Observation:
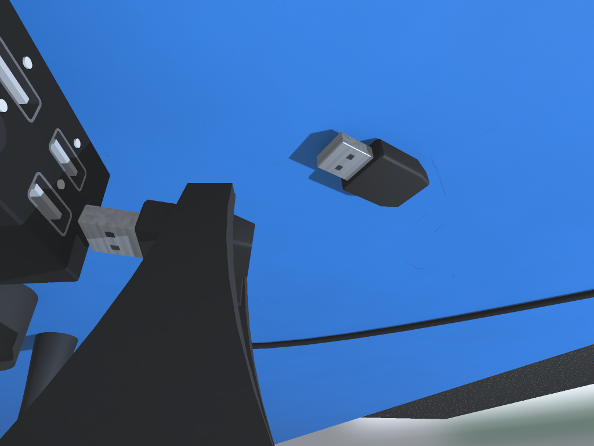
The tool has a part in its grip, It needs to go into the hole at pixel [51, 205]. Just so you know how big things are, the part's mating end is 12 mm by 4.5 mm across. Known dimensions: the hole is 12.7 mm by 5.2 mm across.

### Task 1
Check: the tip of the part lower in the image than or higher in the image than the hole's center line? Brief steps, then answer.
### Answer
Leading end at (88, 228), hole at (51, 205)
Gap along the axis ≈ 3.0 mm
Pushed straight in, it lands at (74, 229)
Its miss has a component of 24.4 px down in the image
Scale that way ≈ 4.89 px/mm
Offset = 24.4 / 4.89 = 5.0 mm
So: lower

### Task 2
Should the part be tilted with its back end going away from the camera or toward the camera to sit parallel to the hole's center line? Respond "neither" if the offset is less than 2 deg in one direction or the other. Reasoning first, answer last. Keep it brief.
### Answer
If it were straight, the part would be seen about 64° from end-on
It's seen about 68° from end-on
Its back end leans 68 - 64 = 4° away from the camera, so its leading end points toward the camera
So: toward

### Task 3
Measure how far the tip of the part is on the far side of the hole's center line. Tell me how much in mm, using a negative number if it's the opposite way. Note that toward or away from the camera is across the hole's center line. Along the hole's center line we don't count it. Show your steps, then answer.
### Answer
Leading end at (88, 228), hole at (51, 205)
Gap along the axis ≈ 3.0 mm
Pushed straight in, it lands at (74, 229)
Its miss has a component of 21.5 px away from the camera
Scale that way ≈ 2.77 px/mm
Offset = 21.5 / 2.77 = 7.8 mm
So: 7.8

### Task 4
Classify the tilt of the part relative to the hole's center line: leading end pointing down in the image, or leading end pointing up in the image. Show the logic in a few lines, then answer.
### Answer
Leading end at (88, 228)
30 mm back along its center line: (228, 248)
If it were straight, that would be at (228, 223)
The difference has a component of 25.6 px down in the image
At about 4.53 px/mm, that's 25.6 / 4.53 = 5.7 mm
Its back end leans asin(5.7 / 30) = 11° that way, so its leading end points up in the image
So: up
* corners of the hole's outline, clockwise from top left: (38, 173), (70, 214), (63, 234), (28, 195)
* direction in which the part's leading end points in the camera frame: [-0.98, -0.15, -0.10]
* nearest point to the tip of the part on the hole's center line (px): (67, 205)
